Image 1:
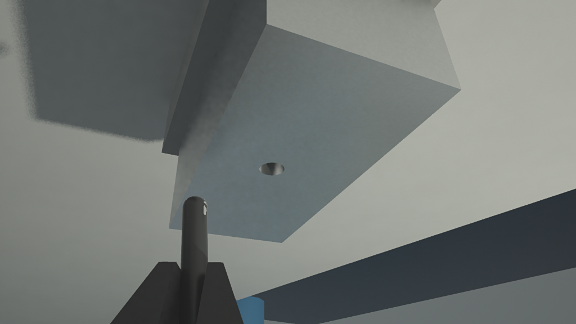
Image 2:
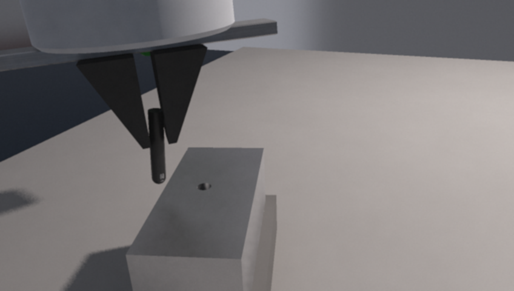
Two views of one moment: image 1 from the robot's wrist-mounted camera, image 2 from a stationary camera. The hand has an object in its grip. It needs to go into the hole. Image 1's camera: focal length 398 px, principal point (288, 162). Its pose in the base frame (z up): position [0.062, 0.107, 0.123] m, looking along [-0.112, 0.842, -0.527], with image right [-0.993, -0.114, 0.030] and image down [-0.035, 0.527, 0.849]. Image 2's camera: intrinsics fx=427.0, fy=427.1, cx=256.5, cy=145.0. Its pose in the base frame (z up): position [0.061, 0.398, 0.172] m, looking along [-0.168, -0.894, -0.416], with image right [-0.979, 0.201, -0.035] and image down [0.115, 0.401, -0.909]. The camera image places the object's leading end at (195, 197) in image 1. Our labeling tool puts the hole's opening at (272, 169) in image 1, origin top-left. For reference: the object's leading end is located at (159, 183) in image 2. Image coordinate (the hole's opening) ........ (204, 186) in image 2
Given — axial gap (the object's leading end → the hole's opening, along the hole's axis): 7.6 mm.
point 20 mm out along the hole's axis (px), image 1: (272, 234)
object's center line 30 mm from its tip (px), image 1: (194, 306)
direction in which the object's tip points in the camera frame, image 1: [-0.11, -0.84, 0.53]
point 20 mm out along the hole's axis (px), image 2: (200, 151)
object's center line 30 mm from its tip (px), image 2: (156, 125)
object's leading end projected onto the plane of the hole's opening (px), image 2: (161, 196)
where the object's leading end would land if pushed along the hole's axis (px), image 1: (197, 174)

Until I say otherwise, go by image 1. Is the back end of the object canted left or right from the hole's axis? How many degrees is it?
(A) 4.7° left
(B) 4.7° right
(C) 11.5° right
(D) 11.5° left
B

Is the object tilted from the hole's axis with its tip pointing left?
yes

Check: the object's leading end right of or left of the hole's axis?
left

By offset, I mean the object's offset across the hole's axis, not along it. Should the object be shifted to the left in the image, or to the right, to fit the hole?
It should be shifted to the right.

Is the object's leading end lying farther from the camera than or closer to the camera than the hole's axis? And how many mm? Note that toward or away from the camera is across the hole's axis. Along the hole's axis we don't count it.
farther, 4.8 mm

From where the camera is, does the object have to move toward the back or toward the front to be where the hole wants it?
front

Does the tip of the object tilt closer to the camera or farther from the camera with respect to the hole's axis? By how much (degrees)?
farther, 0.8°
